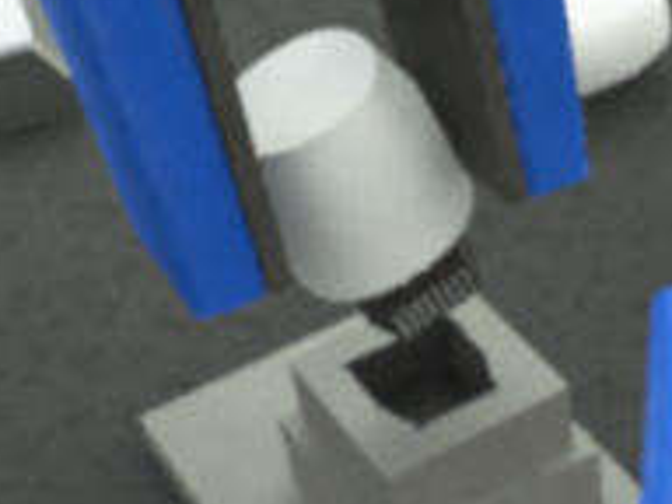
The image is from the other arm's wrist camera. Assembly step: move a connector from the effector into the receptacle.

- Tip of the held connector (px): (418, 282)
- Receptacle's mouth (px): (426, 373)
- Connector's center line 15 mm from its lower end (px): (352, 179)
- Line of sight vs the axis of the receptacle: 46°
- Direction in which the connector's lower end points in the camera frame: [0.34, 0.60, 0.72]
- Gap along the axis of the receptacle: 13.6 mm
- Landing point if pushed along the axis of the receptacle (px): (434, 381)
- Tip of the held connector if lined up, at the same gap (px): (410, 274)
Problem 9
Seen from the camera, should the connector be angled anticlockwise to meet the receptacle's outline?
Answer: Yes
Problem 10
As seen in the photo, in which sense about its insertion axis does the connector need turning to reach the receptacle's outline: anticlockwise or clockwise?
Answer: anticlockwise
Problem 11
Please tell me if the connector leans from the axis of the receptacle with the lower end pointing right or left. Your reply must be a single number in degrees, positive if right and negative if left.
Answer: 18
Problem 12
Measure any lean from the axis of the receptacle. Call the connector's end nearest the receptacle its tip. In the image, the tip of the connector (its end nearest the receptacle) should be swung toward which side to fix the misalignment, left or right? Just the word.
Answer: left
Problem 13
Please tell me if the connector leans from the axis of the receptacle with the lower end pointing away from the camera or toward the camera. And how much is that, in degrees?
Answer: 3° away
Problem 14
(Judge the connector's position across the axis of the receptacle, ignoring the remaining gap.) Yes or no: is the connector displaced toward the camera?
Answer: Yes
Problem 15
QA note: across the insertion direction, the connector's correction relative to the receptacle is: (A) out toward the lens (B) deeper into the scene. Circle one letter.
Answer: B
